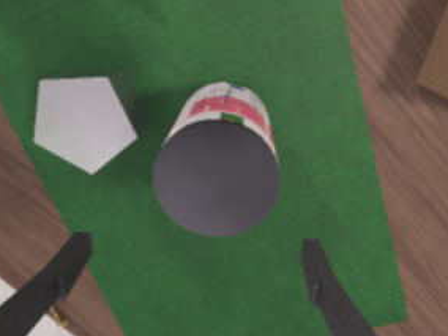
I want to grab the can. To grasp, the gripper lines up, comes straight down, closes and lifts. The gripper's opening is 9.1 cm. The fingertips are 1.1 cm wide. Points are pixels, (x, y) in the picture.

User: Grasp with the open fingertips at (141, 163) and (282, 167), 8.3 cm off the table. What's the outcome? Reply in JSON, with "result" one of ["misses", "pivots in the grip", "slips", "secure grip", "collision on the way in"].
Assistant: {"result": "secure grip"}
